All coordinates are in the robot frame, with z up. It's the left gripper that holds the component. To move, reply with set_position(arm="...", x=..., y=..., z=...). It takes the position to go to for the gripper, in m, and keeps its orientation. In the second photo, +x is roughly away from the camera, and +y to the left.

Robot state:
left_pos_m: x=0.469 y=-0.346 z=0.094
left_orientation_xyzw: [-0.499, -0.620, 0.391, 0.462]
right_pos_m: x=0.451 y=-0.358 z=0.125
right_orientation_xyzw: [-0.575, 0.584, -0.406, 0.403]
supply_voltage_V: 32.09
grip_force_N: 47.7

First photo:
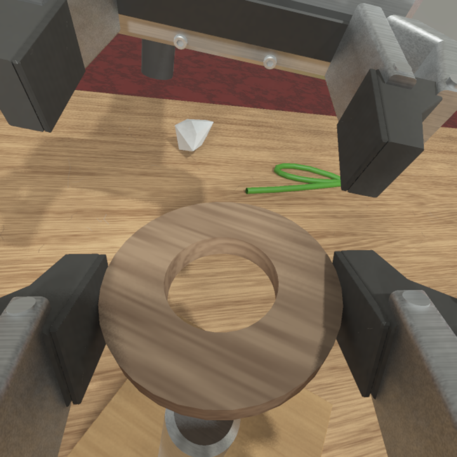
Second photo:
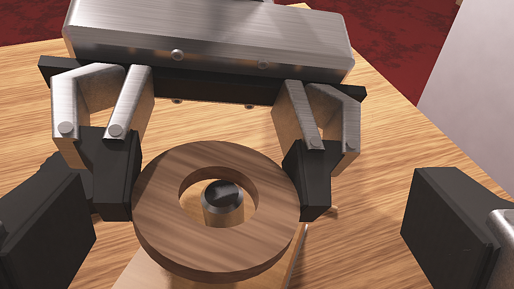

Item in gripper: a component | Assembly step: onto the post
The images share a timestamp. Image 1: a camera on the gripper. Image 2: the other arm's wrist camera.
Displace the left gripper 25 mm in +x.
set_position(arm="left", x=0.494, y=-0.346, z=0.094)
